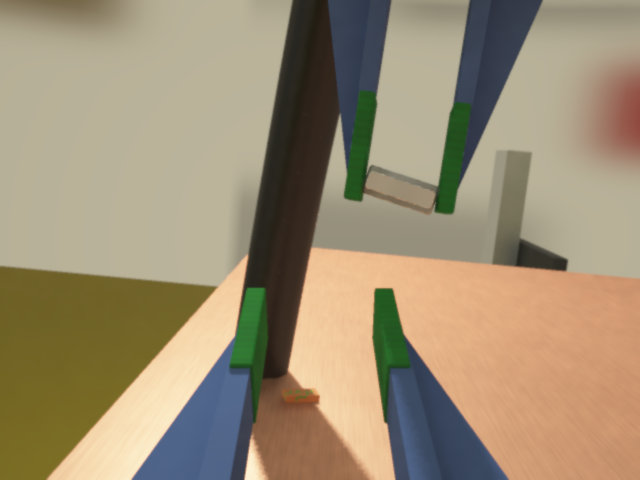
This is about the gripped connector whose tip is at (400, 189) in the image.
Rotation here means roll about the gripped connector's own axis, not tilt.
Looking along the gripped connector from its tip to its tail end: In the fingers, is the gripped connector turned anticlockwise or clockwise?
clockwise

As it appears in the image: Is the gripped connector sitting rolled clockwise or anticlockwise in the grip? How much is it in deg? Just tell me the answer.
clockwise, 10 degrees

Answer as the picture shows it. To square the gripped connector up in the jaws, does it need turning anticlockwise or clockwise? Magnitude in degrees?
anticlockwise, 10 degrees

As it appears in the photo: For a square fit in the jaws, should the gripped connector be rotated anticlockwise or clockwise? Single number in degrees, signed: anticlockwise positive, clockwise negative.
10
